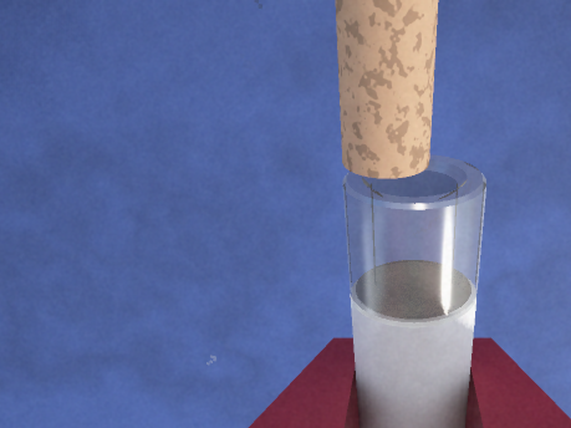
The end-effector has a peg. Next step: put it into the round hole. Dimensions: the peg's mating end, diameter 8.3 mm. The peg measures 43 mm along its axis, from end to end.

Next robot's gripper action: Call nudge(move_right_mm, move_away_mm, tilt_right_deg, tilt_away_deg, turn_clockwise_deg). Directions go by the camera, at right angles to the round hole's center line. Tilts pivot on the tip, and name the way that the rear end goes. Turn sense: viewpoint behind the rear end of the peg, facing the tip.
nudge(2.8, 1.8, -2, 2, 0)
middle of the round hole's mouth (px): x=414, y=176
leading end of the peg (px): x=385, y=161
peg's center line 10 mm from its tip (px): x=386, y=43
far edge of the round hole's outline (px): x=413, y=161
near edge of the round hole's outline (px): x=415, y=193
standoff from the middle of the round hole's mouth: 2.2 mm
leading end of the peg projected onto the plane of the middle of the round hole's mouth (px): x=386, y=183
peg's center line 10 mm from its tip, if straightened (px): x=383, y=42
